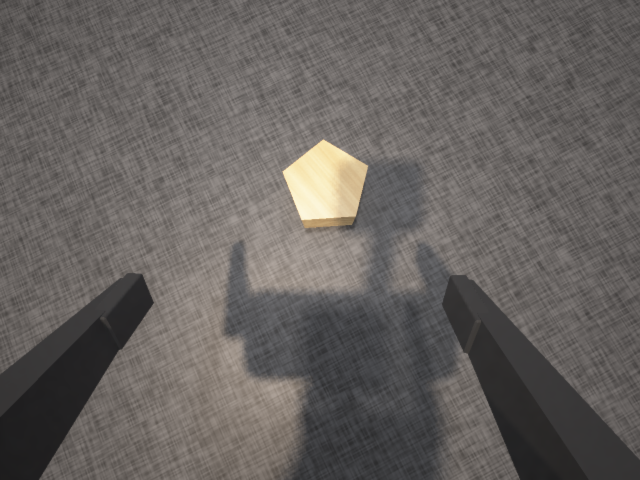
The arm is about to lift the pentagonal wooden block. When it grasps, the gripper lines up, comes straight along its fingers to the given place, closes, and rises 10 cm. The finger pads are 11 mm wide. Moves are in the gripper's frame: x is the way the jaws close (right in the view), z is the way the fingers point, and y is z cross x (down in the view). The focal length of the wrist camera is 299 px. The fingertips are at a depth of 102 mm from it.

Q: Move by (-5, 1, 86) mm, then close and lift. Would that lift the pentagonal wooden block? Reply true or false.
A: true

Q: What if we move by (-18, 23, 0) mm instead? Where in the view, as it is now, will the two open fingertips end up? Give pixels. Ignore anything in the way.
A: (120, 332) and (383, 335)

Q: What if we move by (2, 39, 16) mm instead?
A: (198, 329) and (419, 331)

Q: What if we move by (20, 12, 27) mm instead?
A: (232, 269) and (464, 270)

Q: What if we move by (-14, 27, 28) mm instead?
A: (167, 291) and (382, 292)

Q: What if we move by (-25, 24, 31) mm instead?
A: (144, 282) and (357, 283)

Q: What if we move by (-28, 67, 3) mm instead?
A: (137, 391) and (351, 393)
